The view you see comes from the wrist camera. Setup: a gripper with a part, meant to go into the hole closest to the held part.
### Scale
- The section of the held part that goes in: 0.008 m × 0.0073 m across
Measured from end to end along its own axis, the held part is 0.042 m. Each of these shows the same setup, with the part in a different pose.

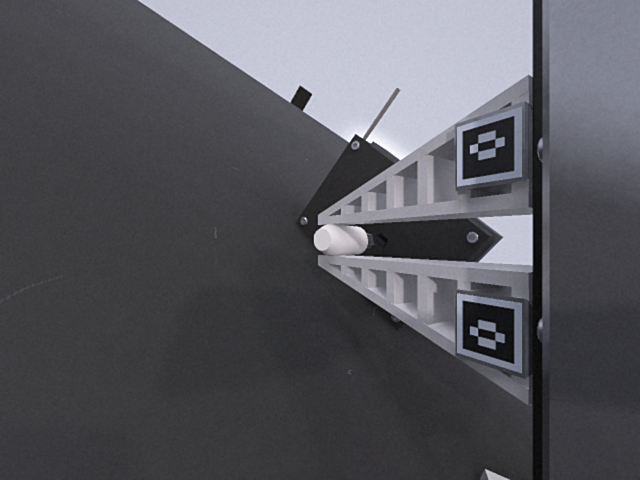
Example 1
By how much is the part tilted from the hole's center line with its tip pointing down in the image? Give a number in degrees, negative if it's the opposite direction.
1.0
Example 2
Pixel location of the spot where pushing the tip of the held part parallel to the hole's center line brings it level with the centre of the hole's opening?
[380, 240]

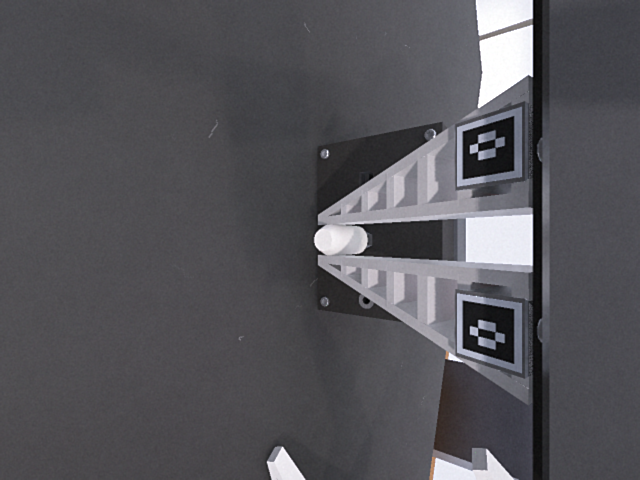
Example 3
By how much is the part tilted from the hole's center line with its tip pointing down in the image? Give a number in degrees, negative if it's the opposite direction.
0.0
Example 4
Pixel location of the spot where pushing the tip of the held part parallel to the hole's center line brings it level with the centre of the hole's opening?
[366, 240]

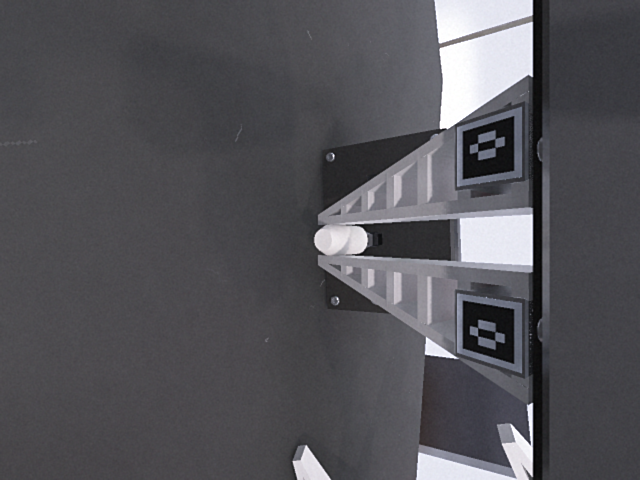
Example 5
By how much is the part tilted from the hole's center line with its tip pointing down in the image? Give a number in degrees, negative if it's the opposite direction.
0.6
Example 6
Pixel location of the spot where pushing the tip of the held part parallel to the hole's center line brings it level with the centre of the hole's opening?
[371, 239]

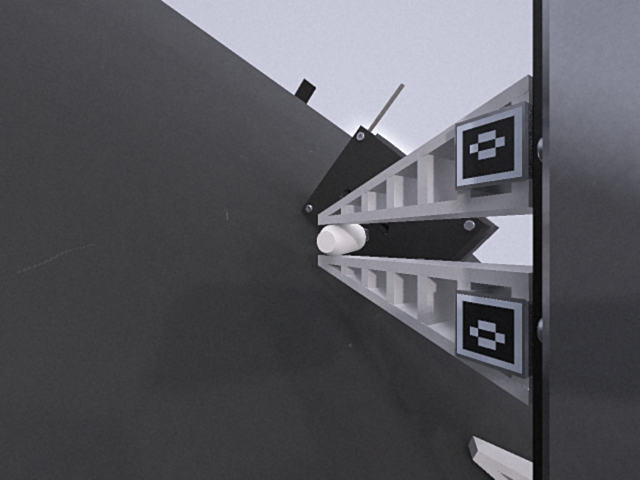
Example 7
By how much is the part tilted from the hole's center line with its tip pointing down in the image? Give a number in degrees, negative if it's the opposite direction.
-4.2
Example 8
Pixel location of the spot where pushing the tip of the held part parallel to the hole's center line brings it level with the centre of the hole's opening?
[381, 235]

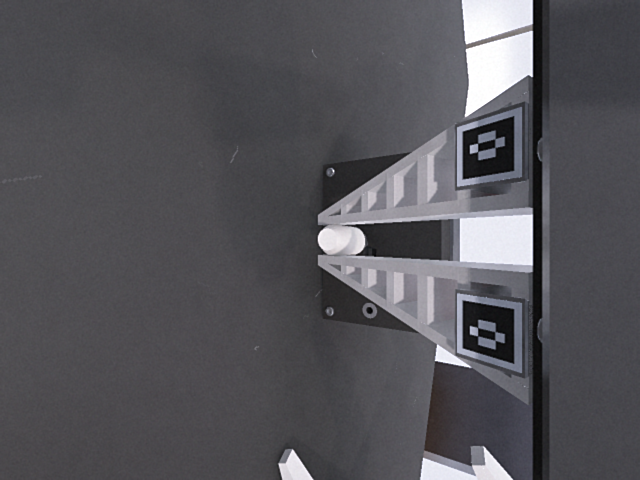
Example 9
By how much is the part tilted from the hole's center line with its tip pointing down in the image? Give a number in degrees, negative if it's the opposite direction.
0.6
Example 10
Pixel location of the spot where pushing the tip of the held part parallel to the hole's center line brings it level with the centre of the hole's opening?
[369, 241]

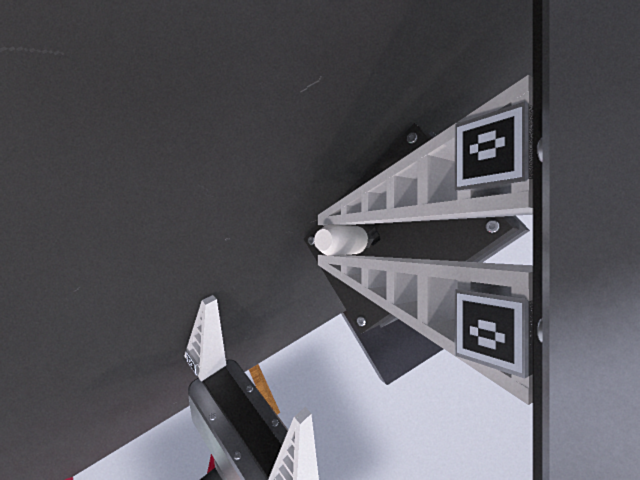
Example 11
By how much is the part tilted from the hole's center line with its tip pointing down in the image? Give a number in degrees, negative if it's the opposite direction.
0.5
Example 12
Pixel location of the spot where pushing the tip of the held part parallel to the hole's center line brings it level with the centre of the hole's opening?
[375, 239]

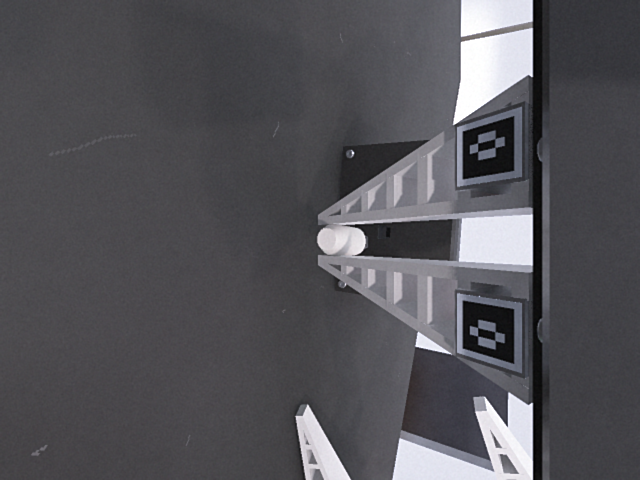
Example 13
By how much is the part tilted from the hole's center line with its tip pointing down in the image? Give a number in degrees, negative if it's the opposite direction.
2.4
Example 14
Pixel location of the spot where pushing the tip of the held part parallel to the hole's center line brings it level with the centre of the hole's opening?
[378, 241]

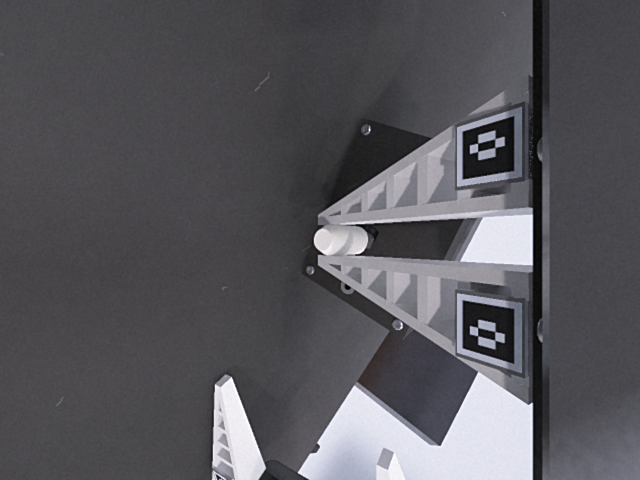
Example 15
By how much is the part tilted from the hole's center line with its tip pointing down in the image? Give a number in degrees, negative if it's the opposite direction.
1.1
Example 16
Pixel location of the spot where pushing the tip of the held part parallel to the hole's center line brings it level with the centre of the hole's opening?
[368, 240]
